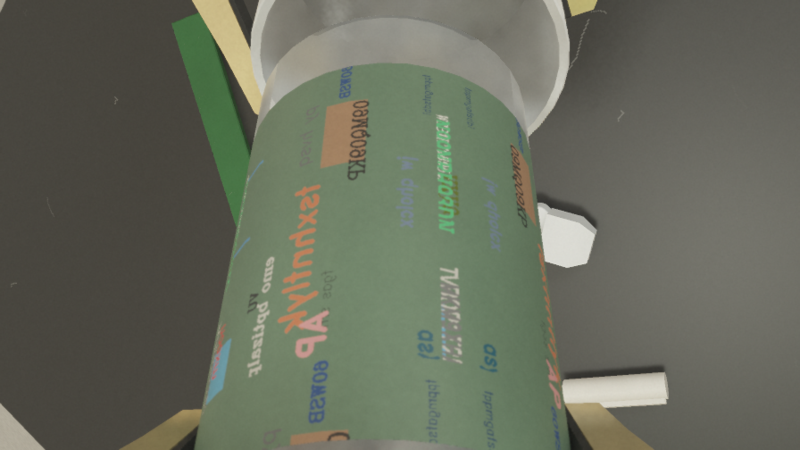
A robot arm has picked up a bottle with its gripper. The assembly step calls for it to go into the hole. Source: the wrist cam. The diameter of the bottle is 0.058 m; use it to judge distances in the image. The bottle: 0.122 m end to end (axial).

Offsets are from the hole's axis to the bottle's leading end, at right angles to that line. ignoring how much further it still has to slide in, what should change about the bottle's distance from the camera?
make it closer
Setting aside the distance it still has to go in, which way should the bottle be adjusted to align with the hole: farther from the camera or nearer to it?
Nearer
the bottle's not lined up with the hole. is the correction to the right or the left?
to the right
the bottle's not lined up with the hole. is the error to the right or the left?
to the left
